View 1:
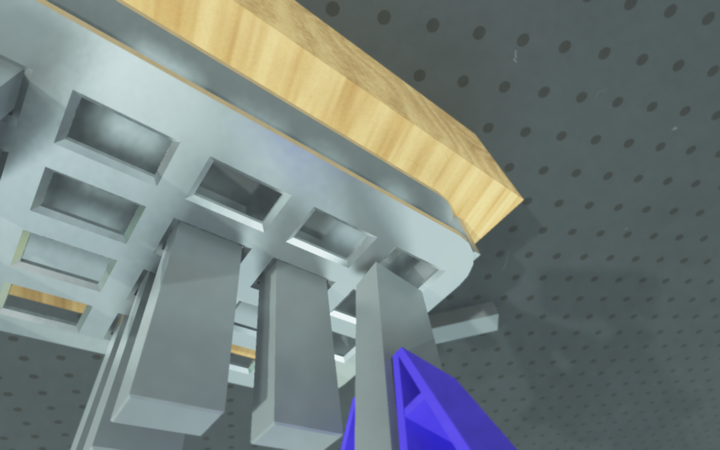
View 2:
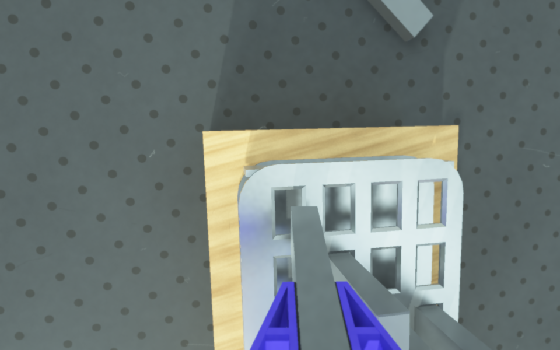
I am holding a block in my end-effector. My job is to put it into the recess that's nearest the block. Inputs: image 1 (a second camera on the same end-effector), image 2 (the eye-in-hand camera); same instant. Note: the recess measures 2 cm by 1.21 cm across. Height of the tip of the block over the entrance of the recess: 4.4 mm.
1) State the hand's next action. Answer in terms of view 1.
Swing the block's tail end 3° right and 18° to the far side, pivoting on its leading end. Shift the block 7.0 mm right. Then guide it straight in.

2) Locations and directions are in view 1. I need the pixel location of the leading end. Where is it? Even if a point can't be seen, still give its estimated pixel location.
(389, 287)

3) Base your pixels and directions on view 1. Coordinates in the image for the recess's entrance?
(406, 273)

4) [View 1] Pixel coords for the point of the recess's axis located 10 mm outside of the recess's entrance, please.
(414, 296)

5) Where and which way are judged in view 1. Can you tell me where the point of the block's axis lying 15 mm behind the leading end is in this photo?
(392, 314)

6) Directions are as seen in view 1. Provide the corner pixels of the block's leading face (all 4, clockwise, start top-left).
(376, 262), (419, 290), (401, 311), (358, 284)

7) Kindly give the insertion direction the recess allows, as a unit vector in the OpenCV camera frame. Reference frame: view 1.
[-0.14, -0.63, 0.76]

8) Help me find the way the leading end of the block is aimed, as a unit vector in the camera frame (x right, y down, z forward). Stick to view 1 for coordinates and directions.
[0.00, -0.39, 0.92]

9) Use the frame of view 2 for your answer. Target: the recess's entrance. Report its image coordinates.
(289, 212)

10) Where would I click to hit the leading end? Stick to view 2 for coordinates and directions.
(303, 225)

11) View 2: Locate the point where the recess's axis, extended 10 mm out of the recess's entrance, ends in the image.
(293, 218)

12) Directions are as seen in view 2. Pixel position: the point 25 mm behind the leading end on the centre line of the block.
(308, 263)

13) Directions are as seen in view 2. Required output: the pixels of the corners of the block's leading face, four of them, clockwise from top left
(291, 206), (316, 206), (314, 243), (291, 243)

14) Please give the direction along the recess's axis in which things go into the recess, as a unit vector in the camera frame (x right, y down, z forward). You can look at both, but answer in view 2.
[-0.16, -0.12, 0.98]

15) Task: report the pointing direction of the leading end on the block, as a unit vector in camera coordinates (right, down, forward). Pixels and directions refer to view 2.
[0.00, -0.39, 0.92]

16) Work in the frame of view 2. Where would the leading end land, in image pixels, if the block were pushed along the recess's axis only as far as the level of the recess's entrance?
(301, 222)

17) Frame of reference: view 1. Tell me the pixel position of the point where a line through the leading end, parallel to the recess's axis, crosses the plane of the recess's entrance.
(386, 278)

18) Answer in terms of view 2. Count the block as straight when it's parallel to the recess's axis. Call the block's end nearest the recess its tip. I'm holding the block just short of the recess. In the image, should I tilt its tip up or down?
Down

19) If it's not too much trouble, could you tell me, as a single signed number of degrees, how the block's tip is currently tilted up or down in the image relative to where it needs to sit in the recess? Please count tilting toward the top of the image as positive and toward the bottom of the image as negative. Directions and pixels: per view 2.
+16°

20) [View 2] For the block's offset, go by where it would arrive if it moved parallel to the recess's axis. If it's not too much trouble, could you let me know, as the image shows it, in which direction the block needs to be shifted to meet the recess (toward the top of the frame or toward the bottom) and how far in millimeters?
Toward the top of the frame, 4.6 mm

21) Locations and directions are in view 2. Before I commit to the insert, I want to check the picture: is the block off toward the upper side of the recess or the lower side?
It's off toward the lower side in the picture.
